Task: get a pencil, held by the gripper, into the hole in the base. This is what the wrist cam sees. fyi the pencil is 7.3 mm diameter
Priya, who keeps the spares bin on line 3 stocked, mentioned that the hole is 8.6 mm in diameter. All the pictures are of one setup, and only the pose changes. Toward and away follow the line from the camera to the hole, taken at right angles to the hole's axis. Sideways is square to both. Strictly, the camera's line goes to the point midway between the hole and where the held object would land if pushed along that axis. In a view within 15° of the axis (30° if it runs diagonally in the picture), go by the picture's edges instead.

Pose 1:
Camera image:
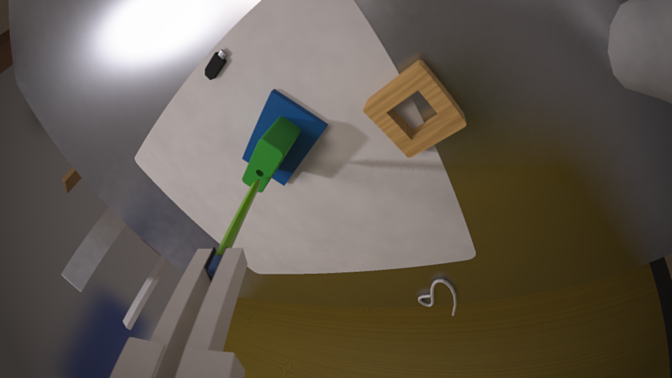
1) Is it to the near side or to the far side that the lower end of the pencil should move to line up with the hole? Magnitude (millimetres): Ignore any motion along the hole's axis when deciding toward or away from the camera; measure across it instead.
Near side, 2.9 mm
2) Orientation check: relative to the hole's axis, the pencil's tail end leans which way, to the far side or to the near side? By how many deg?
Near side, 29 deg
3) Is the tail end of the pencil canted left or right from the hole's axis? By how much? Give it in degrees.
Right, 3 deg
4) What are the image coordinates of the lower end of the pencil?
(259, 179)
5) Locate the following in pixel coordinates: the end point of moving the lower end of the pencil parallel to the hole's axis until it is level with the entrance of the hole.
(261, 176)
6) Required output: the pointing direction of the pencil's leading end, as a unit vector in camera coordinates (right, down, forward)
[-0.06, -0.41, 0.91]
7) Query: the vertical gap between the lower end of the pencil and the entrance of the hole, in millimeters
3.9 mm

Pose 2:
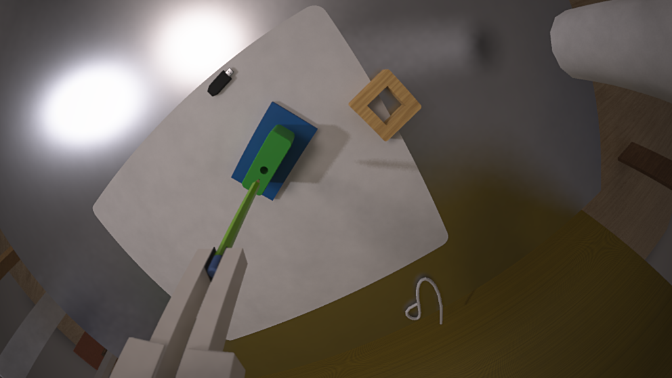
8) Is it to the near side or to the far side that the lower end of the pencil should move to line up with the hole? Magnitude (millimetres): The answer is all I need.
0.0 mm
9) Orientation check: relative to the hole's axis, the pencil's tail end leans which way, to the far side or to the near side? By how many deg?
0 deg
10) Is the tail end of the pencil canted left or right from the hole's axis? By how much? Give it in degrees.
0 deg
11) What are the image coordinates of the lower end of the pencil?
(259, 179)
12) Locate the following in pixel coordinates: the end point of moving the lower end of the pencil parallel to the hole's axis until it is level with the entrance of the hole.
(264, 170)
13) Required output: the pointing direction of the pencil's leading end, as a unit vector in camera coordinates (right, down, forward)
[-0.06, -0.41, 0.91]
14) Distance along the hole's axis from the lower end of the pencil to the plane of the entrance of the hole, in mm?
Can't tell exactly from this far: probably 13 to 41 mm. A closer look would help.

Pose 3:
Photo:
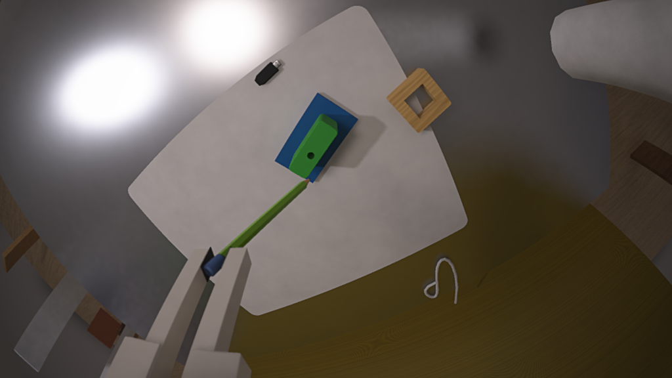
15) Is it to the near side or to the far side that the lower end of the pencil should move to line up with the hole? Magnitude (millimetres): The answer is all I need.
Far side, 5.1 mm
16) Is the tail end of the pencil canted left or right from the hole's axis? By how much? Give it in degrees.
Left, 21 deg
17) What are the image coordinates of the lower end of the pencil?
(310, 178)
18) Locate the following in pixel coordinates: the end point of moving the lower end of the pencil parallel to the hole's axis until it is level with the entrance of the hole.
(314, 152)
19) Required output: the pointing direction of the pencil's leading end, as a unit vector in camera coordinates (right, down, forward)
[0.35, -0.41, 0.84]
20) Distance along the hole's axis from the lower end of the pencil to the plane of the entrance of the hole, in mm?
Can't tell exactly from this far: probably 54 to 85 mm. A closer look would help.

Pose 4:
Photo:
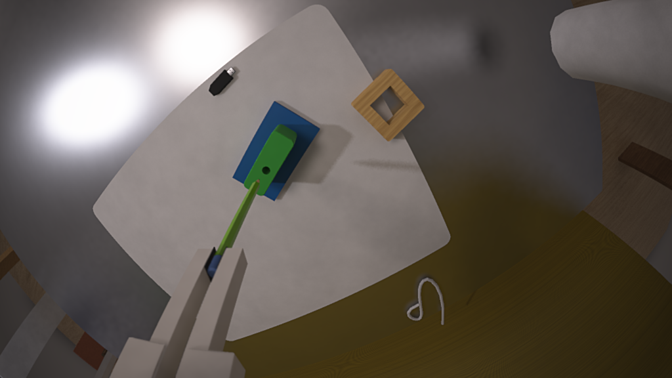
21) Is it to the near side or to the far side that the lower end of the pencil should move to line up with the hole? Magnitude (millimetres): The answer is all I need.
Near side, 1.8 mm
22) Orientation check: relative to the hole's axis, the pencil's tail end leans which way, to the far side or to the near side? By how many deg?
0 deg
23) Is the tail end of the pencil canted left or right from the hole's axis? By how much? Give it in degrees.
0 deg
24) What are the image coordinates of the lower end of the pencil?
(259, 179)
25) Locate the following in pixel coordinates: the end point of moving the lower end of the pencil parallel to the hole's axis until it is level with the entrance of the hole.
(263, 171)
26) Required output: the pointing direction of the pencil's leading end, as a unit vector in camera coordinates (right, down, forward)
[-0.06, -0.41, 0.91]
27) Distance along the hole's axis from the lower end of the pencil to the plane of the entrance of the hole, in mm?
Can't tell exactly from this far: probably 11 to 38 mm. A closer look would help.
